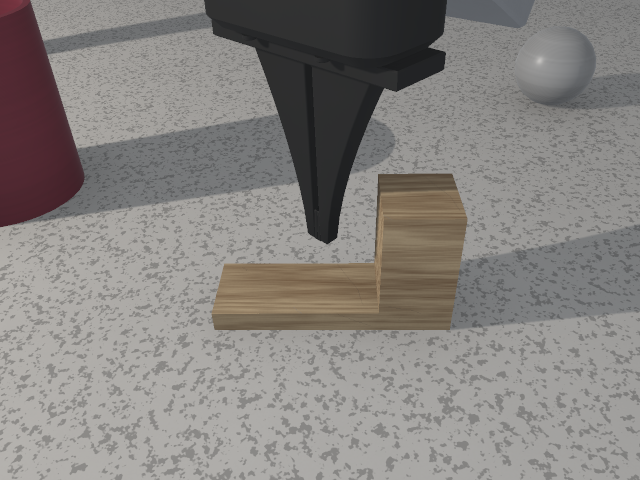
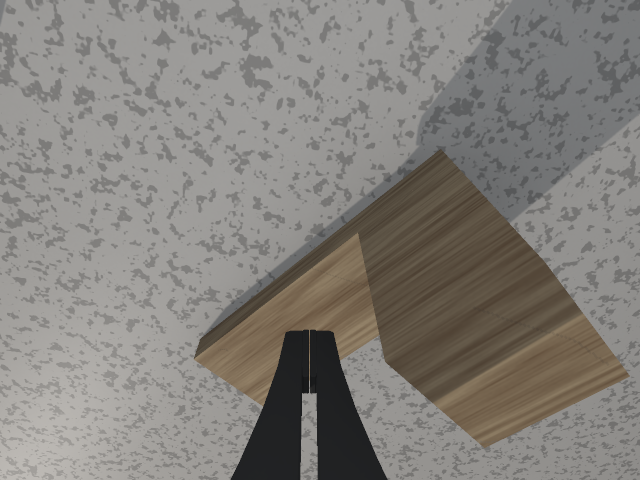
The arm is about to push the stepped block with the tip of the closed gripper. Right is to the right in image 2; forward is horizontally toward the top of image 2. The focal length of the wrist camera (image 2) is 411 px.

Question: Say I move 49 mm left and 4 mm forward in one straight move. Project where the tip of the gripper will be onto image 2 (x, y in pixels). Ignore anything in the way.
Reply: [107, 328]

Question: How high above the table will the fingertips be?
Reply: 28 mm

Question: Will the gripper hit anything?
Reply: No
